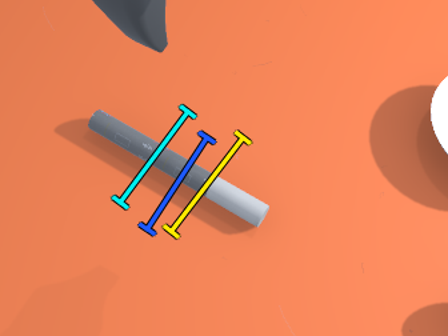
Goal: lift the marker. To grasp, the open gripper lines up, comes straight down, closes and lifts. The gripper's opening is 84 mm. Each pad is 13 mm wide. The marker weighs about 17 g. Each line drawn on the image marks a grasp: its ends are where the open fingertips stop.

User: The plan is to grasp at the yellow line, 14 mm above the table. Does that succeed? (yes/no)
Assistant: no
